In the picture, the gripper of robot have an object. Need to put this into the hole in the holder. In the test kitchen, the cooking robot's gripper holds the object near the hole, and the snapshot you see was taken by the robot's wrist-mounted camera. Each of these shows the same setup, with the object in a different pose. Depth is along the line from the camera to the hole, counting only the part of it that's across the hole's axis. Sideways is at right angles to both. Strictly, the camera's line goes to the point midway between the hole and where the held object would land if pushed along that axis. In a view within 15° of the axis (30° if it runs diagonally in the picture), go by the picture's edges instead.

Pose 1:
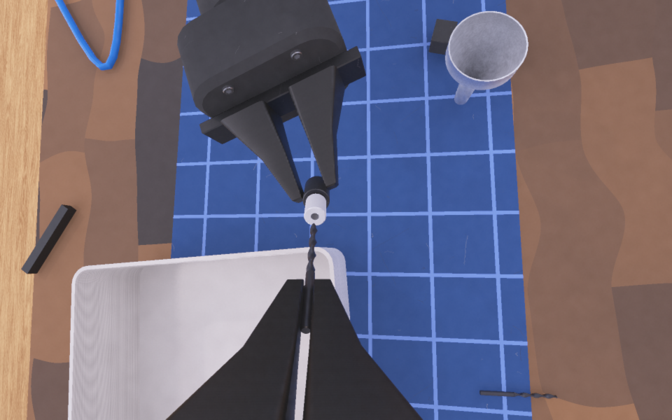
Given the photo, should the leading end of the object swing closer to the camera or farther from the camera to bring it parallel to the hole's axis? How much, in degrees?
0 degrees
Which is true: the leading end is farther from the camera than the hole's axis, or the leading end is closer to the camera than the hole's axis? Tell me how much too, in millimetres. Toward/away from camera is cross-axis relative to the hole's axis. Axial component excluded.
0.0 mm
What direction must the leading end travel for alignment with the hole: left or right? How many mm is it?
0.0 mm
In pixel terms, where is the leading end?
(314, 226)
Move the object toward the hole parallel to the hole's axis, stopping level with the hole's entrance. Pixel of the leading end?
(314, 216)
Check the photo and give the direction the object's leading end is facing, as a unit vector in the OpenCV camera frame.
[-0.02, -0.52, 0.85]

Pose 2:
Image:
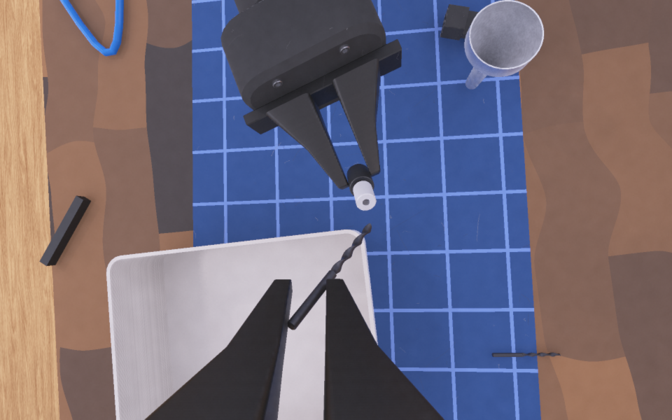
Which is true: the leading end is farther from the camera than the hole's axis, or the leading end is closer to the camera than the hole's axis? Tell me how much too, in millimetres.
closer, 5.6 mm
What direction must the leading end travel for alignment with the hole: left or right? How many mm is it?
right, 1.1 mm
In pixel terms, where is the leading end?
(370, 226)
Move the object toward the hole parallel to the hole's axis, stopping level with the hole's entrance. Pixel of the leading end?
(361, 193)
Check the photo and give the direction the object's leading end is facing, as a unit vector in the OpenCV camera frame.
[0.51, -0.52, 0.69]

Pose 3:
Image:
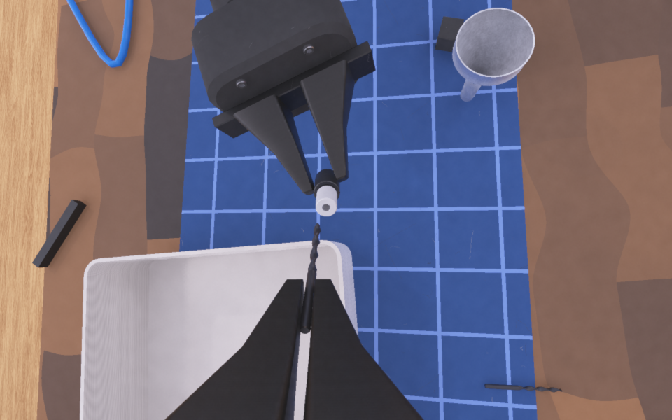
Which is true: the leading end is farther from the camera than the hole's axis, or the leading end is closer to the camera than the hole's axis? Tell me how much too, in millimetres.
farther, 2.0 mm
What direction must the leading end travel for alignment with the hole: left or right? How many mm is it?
right, 3.0 mm
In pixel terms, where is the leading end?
(318, 226)
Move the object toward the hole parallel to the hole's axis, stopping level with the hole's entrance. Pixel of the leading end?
(319, 211)
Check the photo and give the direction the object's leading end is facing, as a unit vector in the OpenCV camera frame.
[0.02, -0.52, 0.85]

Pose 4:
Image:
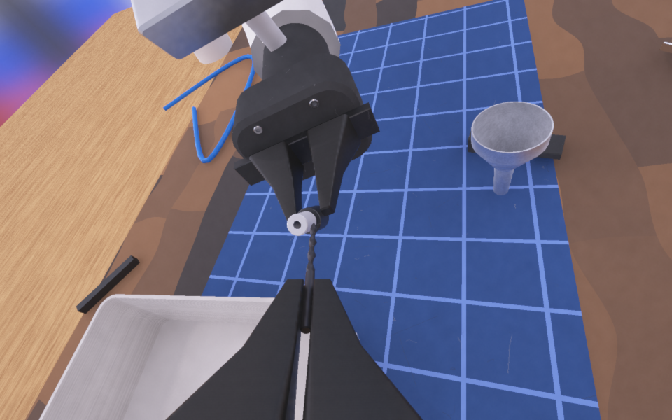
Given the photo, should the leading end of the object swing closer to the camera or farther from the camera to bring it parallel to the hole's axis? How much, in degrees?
closer, 4 degrees
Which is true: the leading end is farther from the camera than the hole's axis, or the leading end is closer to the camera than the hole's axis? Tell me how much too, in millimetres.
closer, 7.9 mm
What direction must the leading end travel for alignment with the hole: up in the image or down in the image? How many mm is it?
up, 3.0 mm
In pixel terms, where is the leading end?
(314, 226)
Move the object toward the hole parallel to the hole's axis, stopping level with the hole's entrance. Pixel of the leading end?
(316, 225)
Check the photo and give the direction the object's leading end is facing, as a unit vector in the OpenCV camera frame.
[-0.02, -0.52, 0.85]
